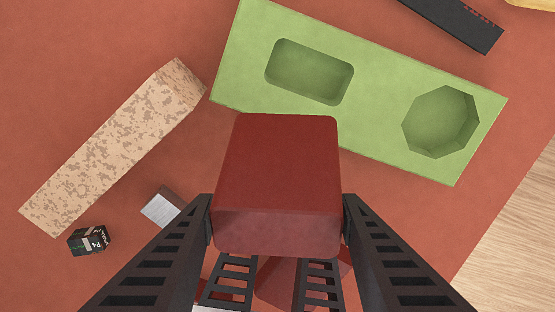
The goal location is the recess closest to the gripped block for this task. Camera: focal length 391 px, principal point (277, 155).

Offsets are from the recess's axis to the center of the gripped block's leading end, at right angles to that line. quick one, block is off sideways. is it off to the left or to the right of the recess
to the left

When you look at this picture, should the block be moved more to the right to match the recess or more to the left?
right

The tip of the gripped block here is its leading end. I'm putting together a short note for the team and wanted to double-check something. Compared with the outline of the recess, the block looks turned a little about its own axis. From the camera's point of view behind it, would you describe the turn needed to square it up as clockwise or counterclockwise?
Clockwise

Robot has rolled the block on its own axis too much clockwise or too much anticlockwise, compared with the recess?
anticlockwise

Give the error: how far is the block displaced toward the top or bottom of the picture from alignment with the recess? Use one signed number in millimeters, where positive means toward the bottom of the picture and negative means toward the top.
+19.9 mm

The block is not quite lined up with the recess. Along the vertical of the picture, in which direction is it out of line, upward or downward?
Downward

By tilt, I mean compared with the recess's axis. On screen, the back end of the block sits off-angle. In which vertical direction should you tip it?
Up

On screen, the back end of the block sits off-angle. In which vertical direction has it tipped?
Down

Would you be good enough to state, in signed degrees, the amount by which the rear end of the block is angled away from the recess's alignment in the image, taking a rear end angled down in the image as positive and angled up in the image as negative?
+16°

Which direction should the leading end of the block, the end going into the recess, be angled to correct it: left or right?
left

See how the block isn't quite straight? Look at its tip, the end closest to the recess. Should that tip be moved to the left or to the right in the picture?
Left
